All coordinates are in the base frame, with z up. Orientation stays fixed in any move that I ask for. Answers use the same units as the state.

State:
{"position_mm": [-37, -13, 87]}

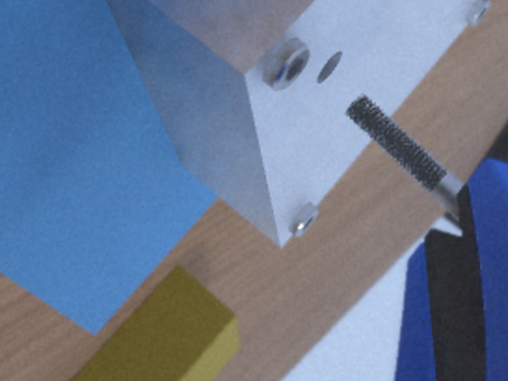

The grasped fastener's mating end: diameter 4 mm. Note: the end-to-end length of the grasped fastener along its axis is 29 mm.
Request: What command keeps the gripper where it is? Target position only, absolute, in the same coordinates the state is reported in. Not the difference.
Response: [-37, -13, 87]

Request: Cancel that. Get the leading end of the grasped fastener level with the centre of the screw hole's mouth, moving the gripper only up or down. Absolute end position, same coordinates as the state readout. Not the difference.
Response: [-37, -13, 82]
